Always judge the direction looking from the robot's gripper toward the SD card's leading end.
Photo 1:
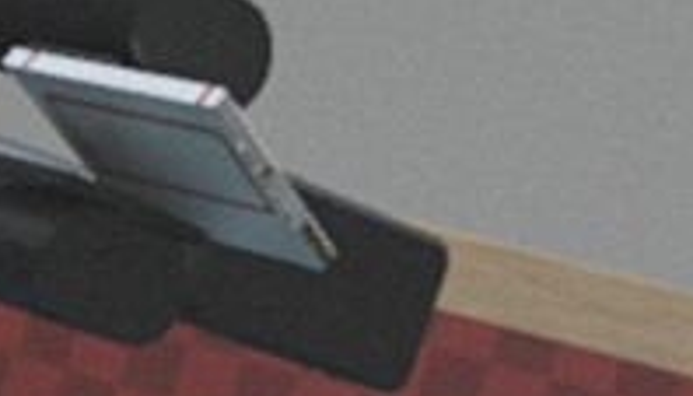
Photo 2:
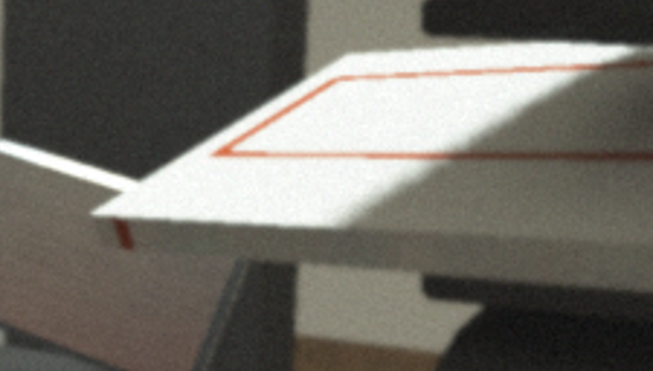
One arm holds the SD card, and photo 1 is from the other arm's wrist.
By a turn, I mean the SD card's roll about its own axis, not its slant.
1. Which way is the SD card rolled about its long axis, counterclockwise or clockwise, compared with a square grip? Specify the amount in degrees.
23.3° counterclockwise
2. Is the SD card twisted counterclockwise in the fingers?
Yes
